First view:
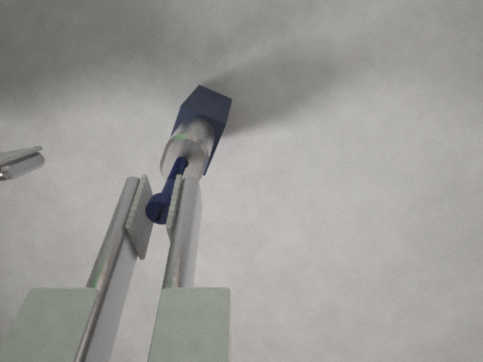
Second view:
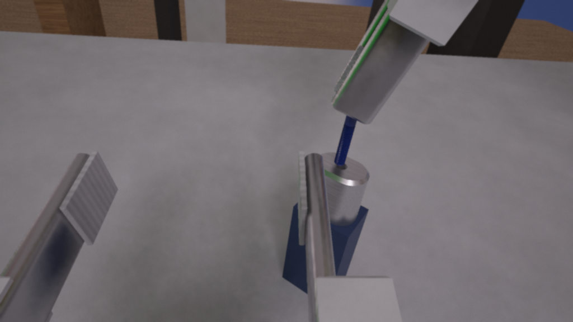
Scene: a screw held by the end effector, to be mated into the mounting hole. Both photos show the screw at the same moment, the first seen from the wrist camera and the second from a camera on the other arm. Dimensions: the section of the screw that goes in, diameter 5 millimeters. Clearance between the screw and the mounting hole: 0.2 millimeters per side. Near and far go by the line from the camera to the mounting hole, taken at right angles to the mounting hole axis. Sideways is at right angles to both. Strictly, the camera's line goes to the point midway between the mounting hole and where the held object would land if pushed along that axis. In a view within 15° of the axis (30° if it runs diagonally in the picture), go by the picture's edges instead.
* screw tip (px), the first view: (181, 161)
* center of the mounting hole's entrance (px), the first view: (182, 163)
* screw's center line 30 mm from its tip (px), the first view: (166, 198)
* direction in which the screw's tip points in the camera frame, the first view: [0.00, -0.47, 0.88]
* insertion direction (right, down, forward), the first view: [0.02, -0.45, 0.89]
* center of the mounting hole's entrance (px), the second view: (341, 166)
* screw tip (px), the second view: (339, 162)
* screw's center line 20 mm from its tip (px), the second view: (349, 124)
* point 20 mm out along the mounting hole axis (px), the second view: (351, 128)
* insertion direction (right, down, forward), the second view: [-0.10, 0.80, 0.60]
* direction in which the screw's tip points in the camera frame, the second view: [-0.13, 0.80, 0.58]
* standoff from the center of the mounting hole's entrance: 1.5 mm
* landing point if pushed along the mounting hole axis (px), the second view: (338, 165)
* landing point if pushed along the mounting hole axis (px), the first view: (182, 160)
